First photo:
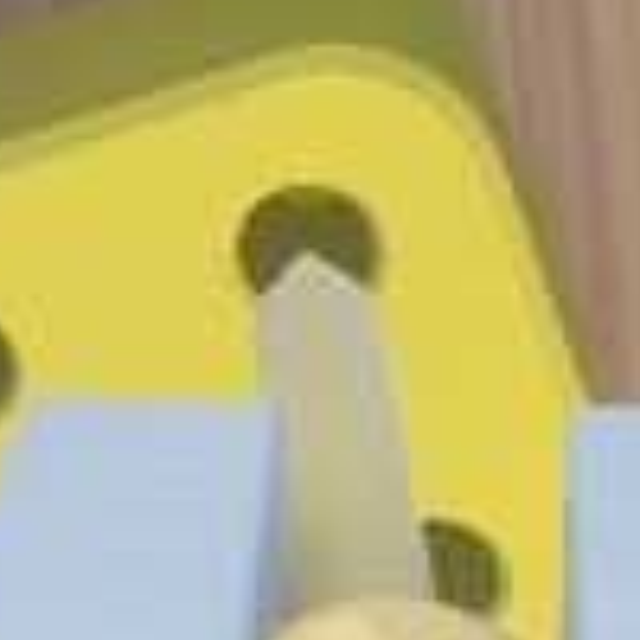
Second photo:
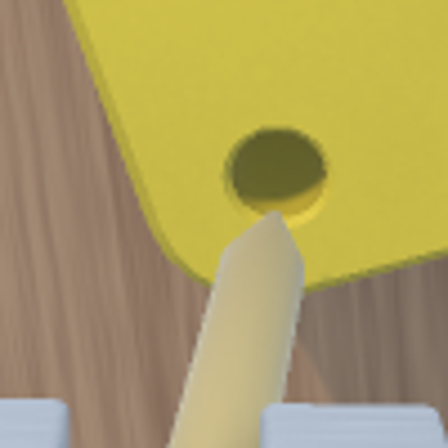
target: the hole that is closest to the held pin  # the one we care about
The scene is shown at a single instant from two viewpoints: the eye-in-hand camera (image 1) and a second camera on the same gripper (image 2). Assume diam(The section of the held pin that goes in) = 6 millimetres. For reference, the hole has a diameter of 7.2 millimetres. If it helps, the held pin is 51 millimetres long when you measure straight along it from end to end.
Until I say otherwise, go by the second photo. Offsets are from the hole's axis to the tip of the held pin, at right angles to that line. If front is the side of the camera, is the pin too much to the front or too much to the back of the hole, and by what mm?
Too much to the back, 1.1 mm.
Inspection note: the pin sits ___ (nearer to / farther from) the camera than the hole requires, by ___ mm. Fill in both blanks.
Farther from, 1.1 mm
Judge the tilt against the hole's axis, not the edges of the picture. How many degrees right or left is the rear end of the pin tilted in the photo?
3° left.
